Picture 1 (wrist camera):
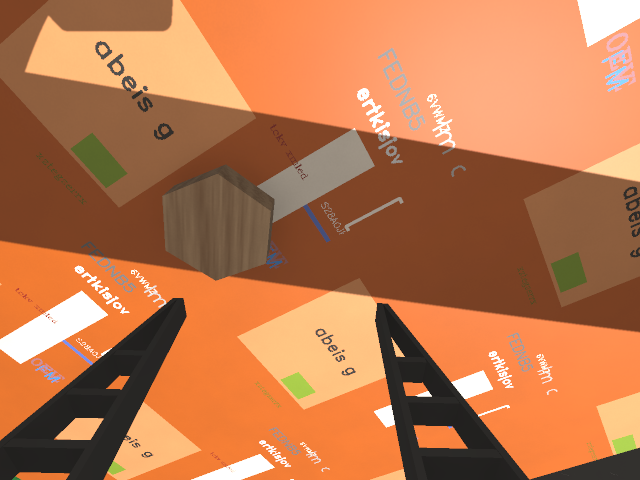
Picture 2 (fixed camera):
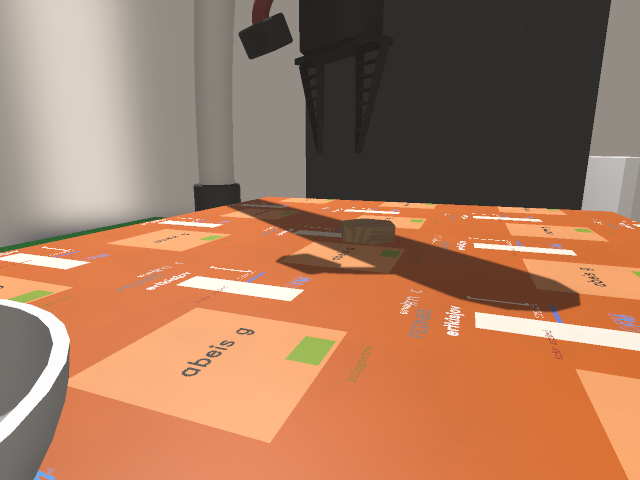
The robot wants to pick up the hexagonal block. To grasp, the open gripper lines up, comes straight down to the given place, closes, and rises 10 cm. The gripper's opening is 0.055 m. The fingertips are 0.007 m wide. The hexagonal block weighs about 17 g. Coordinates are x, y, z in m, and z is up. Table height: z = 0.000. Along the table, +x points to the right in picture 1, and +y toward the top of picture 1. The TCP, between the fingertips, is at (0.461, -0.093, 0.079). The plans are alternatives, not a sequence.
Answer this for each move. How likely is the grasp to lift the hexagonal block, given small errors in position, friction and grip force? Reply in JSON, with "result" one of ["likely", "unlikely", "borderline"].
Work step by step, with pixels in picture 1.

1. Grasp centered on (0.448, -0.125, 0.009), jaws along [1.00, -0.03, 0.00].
Open fingertips: (218, 271) and (326, 274)
Their height above the table: 0.009 m
Way in: a finger hits the hexagonal block at (215, 279).
Answer: {"result": "unlikely"}

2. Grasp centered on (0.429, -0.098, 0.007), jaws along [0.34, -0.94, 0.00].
Open fingertips: (202, 167) and (254, 267)
Their height above the table: 0.007 m
Way in: clear.
The fingers overlap it by 0.008 m from their tips.
Width at the pads: 0.047 m
Once gripped, the pads press on it head-on.
Weight: about 17 g
Center of mass: (220, 224), 0.005 m horizontally from the middle of where it's gripped
The pads can hold that.
Answer: {"result": "likely"}

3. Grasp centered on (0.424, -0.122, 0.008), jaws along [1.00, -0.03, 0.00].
Open fingertips: (171, 264) and (280, 267)
Their height above the table: 0.008 m
Way in: clear.
The fingers overlap it by 0.007 m from their tips.
They meet a corner or a slope.
That's too steep for friction to hold.
Answer: {"result": "unlikely"}
